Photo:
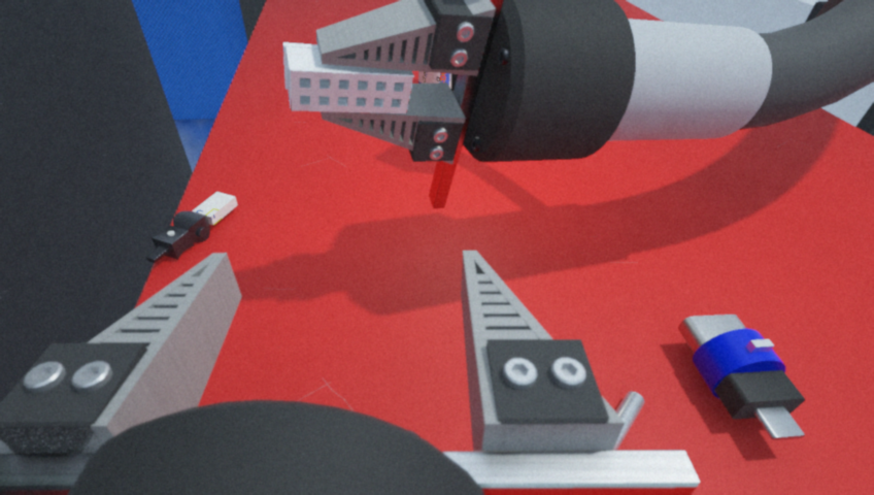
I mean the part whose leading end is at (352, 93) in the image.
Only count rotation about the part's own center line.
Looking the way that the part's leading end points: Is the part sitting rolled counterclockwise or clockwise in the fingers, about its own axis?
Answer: counterclockwise
